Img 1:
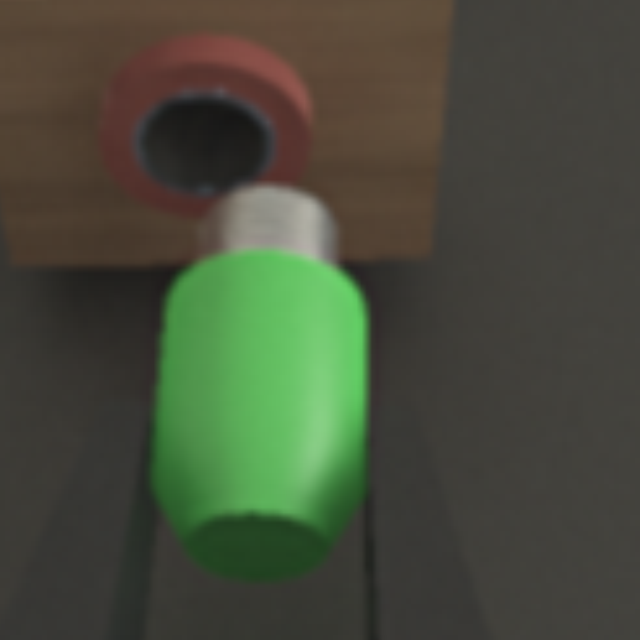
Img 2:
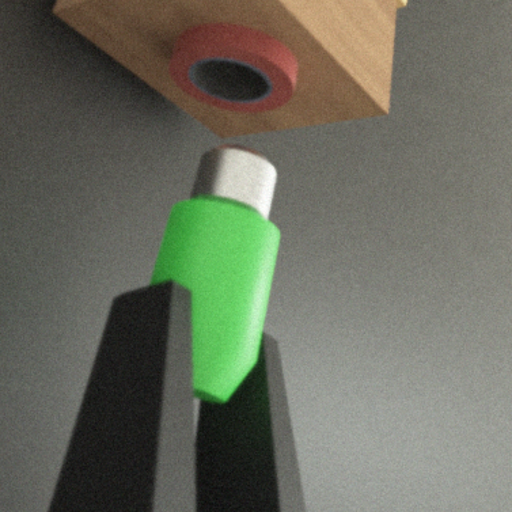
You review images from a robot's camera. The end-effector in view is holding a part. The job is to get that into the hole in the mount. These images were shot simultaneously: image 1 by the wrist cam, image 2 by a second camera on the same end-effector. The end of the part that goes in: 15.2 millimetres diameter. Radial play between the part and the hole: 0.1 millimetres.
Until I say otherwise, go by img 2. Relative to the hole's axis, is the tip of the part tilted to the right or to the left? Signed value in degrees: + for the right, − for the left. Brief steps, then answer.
Tip at (240, 157)
30 mm back along its center line: (203, 311)
If it were straight, that would be at (208, 314)
The difference has a component of 5.5 px to the left
At about 5.76 px/mm, that's 5.5 / 5.76 = 1.0 mm
Its rear end leans asin(1.0 / 30) = 2° that way, so its tip points to the right
So: 2

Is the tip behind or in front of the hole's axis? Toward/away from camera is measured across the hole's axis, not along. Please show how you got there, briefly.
Img 2: tip at (240, 157), hole at (230, 81)
Img 1: tip at (269, 221), hole at (204, 145)
Let g be the gap along the axis, d the offset away from img 2's camera, and s the offset to the right in img 2
s ≈ 5.3 mm
In img 2 it looks 14.3 mm out along the axis: 0.87 g + 0.49 d - 0.01 s = 14.3
In img 1 it looks 7.6 mm across the axis (right is positive): 0.79 d + 0.61 s = 7.6
Solving: g = 13.4 mm, d = 5.5 mm
So: Behind

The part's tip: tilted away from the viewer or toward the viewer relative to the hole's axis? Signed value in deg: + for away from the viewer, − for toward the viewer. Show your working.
If it were straight, the part would be seen about 67° from end-on
It's seen about 65° from end-on
Its rear end leans 67 - 65 = 2° toward the viewer, so its tip points away from the viewer
So: 2

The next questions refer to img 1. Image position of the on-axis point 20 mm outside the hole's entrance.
(200, 268)

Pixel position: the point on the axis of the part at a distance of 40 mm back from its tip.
(257, 525)

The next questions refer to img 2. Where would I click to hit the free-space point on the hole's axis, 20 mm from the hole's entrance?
(209, 172)

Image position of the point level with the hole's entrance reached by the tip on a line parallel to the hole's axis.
(252, 99)

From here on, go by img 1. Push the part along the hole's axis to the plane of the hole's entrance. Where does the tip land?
(268, 142)
